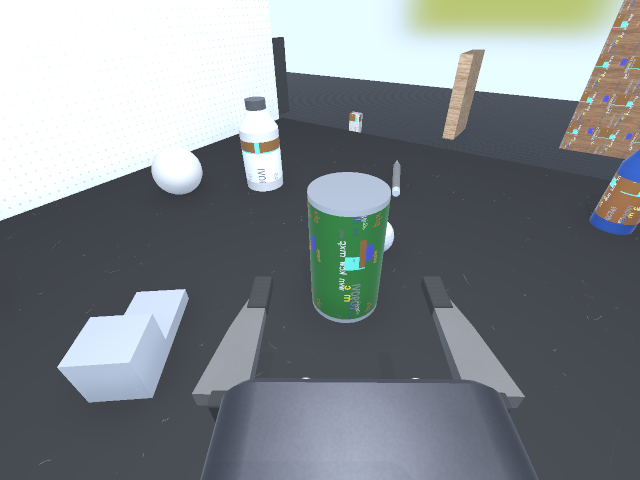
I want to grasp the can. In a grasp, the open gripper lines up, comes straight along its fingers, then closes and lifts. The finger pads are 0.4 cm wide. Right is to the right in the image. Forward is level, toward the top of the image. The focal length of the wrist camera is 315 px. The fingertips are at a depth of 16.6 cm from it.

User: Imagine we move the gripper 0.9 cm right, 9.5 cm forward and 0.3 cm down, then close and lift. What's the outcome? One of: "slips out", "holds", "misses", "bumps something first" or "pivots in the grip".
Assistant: holds

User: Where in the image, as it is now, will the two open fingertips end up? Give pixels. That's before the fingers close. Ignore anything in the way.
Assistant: (299, 198) and (400, 197)

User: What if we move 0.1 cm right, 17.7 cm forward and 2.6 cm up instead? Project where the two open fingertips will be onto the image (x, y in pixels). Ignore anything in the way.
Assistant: (294, 128) and (378, 127)

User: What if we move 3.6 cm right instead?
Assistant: (341, 280) and (491, 279)

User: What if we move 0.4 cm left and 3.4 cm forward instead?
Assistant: (273, 242) and (400, 242)

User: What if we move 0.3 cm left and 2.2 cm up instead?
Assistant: (262, 248) and (423, 248)
